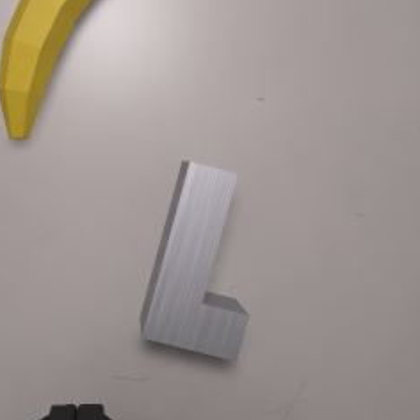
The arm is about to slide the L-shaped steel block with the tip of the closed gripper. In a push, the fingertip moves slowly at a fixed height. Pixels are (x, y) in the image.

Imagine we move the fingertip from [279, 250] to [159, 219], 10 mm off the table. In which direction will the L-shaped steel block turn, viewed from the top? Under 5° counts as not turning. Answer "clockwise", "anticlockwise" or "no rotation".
anticlockwise
